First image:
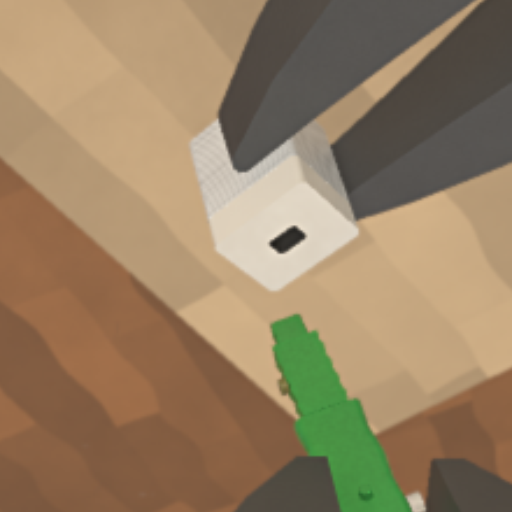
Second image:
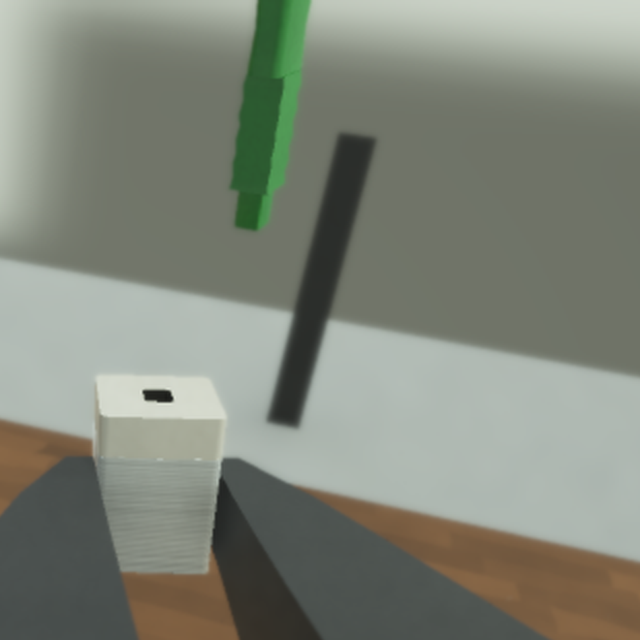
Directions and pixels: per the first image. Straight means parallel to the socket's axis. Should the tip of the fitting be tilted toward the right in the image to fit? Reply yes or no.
yes
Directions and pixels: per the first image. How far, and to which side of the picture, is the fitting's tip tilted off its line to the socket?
7° to the left
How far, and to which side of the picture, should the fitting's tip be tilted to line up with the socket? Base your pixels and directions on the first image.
7° to the right
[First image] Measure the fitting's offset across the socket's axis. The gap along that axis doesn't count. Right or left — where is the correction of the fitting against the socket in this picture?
Right
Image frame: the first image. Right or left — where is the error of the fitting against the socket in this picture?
Left
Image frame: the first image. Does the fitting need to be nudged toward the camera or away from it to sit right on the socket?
Away from it
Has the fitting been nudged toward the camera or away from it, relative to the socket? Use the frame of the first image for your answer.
Toward it
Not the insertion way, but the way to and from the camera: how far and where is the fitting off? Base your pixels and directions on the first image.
9.4 mm too close to the camera
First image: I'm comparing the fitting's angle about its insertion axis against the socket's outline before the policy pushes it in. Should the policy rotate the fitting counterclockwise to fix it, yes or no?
Yes.
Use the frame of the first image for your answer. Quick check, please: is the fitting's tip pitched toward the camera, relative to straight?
No
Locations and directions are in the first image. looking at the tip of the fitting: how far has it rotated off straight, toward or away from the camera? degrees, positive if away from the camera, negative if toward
+3°
